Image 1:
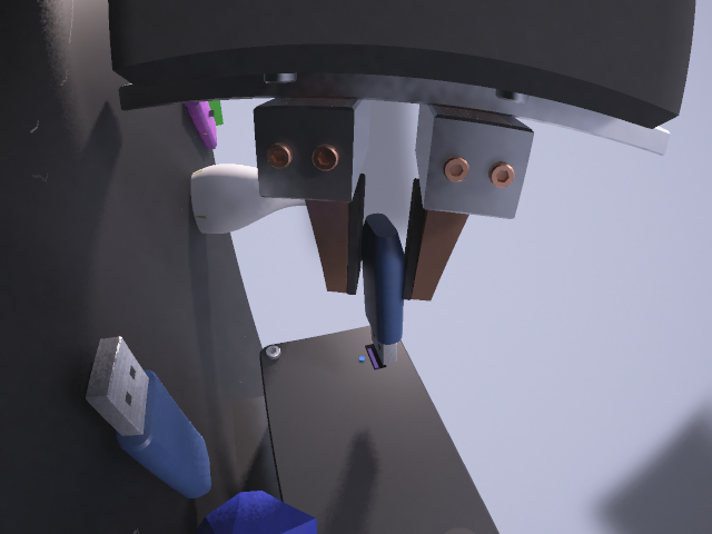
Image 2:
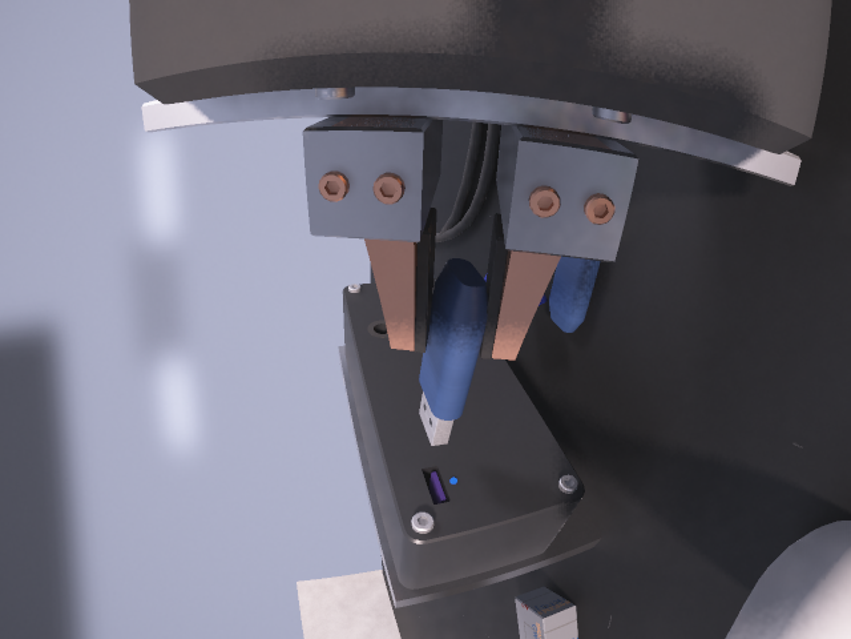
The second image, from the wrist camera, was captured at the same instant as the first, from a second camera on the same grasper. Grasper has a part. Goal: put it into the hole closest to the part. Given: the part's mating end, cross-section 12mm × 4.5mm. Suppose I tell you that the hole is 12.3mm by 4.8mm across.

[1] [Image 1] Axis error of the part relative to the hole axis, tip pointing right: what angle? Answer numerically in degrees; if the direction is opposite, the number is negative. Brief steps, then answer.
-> Tip at (383, 350)
30 mm back along its center line: (382, 277)
If it were straight, that would be at (388, 276)
The difference has a component of 6.0 px left
At about 3.75 px/mm, that's 6.0 / 3.75 = 1.6 mm
Its tail end leans asin(1.6 / 30) = 3° that way, so its tip points right
=> 3

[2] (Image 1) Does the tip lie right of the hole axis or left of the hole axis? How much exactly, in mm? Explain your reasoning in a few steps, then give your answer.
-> Tip at (383, 350), hole at (375, 356)
Gap along the axis ≈ 13.9 mm
Pushed straight in, it lands at (381, 375)
Its miss has a component of 7.5 px right
Scale that way ≈ 2.78 px/mm
Offset = 7.5 / 2.78 = 2.7 mm
=> Right, 2.7 mm

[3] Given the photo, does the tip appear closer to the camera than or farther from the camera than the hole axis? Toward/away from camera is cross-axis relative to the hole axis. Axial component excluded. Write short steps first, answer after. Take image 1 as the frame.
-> Image 1: tip at (383, 350), hole at (375, 356)
Image 2: tip at (432, 428), hole at (435, 484)
Let g be the gap along the axis, d the offset away from image 1's camera, and s the offset to the right in image 1
s ≈ 2.7 mm
In image 1 it looks 2.0 mm out along the axis: 0.64 g + 0.77 d - 0.01 s = 2.0
In image 2 it looks 14.7 mm out along the axis: 0.55 g - 0.84 d - 0.06 s = 14.7
Solving: g = 13.7 mm, d = -8.7 mm
=> Closer

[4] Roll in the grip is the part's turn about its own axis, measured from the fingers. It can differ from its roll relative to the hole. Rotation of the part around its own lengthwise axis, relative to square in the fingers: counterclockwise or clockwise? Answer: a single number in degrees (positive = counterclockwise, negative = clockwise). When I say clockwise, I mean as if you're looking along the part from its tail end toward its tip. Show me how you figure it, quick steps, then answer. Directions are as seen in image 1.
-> Across its tip, its midline runs from (376, 352) to (390, 348)
Square in the fingers, that would run from (376, 349) to (390, 350)
So it's rolled about 23° counterclockwise
=> 23

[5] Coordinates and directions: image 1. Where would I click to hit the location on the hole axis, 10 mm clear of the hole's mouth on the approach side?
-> (376, 338)

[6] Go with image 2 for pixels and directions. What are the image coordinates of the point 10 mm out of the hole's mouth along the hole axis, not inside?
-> (439, 464)

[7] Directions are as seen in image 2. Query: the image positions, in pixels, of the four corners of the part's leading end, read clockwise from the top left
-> (418, 412), (434, 410), (448, 444), (431, 446)

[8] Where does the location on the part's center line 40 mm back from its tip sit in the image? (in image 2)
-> (460, 298)

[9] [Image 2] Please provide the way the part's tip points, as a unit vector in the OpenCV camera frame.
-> [-0.13, 0.83, 0.54]

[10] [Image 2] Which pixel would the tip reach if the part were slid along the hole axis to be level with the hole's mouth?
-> (428, 458)
